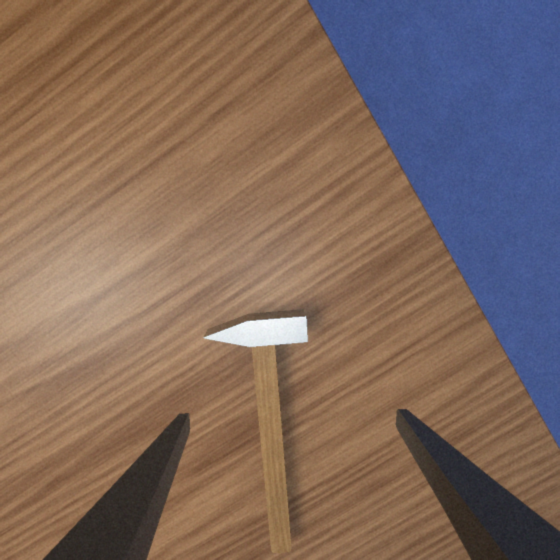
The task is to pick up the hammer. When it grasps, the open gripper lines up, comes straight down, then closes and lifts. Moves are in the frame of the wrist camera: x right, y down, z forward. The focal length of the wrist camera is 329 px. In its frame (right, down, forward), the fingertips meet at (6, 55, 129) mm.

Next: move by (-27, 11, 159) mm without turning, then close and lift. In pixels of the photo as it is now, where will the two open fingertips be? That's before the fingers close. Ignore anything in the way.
(209, 355) and (301, 353)

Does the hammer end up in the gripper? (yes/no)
yes
